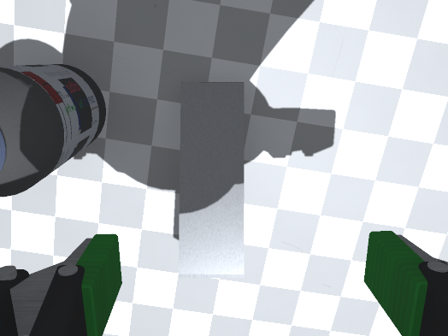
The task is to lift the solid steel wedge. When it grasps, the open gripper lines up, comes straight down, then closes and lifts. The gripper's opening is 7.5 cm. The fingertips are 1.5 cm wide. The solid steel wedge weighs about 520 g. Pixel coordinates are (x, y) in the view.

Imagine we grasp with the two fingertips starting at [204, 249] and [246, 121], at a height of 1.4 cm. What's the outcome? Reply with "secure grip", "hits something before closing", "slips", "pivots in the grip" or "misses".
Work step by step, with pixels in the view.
Way in: a finger hits the solid steel wedge at [204, 273].
Answer: hits something before closing
